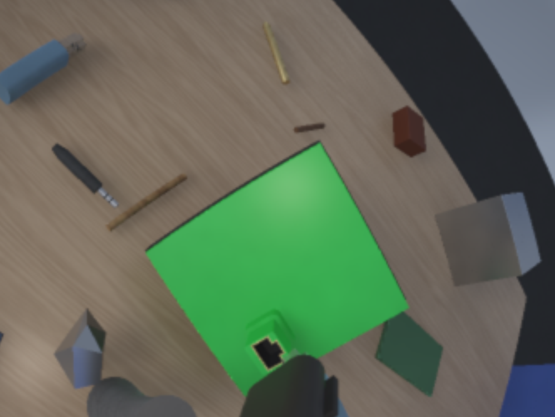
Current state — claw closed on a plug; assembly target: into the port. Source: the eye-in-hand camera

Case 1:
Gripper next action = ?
Tilt the plug's back end 6 degrees left and 5 degrees to the far side, pivoting on its leading end. Turn it 9 degrees clockwise, as seen from its back end. Move the plug 12 mm left and 2 mm to the far side. Then push it straight in.
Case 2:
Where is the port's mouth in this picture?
(267, 353)
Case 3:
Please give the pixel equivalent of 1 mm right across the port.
2.4
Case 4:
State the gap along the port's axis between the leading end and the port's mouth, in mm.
12 mm
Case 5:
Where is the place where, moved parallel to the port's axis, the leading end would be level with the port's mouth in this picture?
(297, 351)
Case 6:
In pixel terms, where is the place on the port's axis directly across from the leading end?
(266, 366)
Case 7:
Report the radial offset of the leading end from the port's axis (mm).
12 mm
